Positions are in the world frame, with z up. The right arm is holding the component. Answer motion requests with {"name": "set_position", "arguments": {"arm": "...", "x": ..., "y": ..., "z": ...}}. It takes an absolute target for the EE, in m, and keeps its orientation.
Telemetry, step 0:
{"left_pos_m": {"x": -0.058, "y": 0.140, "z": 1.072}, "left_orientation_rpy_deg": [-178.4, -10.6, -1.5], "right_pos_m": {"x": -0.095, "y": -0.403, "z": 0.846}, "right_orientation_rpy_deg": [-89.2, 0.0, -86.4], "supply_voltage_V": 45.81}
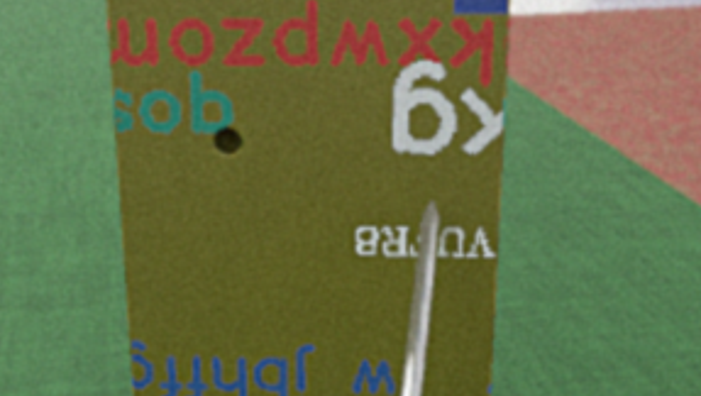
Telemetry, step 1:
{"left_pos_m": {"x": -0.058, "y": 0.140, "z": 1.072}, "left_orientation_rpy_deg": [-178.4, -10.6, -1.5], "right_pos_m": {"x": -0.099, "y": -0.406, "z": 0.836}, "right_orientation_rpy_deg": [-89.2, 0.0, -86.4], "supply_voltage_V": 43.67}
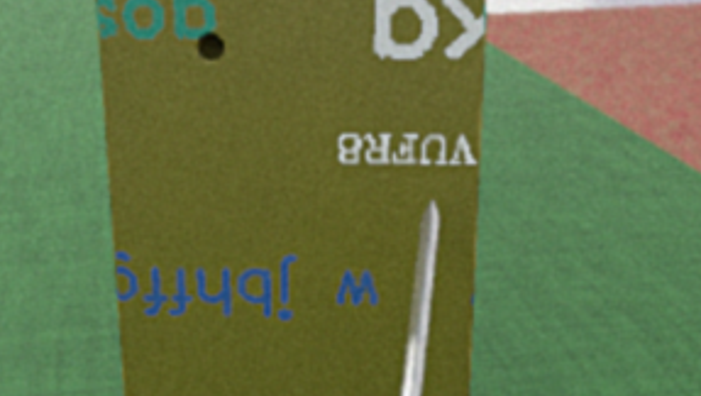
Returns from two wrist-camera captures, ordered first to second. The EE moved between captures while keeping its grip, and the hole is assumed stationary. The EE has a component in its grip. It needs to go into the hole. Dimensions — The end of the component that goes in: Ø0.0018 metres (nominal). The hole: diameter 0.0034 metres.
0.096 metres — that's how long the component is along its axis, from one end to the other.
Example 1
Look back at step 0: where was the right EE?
{"x": -0.095, "y": -0.403, "z": 0.846}
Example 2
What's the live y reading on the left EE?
0.140
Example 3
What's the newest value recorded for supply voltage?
43.67 V
